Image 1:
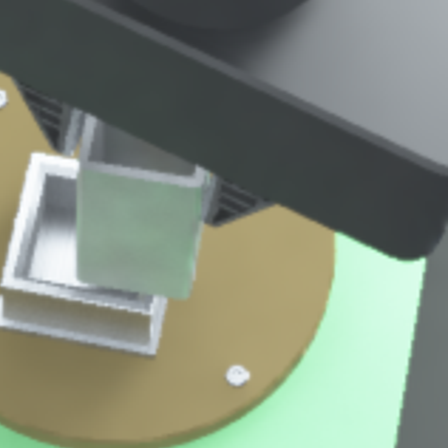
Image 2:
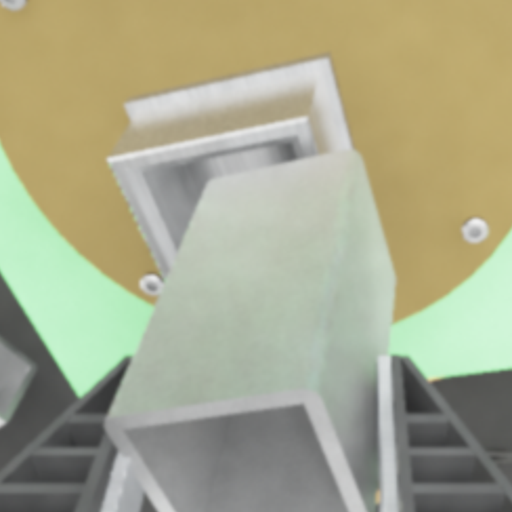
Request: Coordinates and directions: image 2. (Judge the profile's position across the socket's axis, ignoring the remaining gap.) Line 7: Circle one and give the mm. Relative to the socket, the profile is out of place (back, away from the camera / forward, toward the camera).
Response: Forward, toward the camera, 6.1 mm
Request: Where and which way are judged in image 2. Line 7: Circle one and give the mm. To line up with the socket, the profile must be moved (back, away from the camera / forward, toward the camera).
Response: Back, away from the camera, 6.1 mm
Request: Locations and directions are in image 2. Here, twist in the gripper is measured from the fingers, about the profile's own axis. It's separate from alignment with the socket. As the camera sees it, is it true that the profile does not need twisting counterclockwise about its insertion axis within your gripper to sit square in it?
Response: Yes
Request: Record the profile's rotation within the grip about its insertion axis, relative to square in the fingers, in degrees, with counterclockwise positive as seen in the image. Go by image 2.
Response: +16°
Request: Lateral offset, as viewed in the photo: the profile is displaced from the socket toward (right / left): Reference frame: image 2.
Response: Right
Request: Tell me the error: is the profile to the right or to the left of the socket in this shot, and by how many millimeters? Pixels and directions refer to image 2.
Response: To the right, 12.0 millimeters
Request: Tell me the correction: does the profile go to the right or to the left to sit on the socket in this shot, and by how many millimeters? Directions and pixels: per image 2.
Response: To the left, 12.0 millimeters
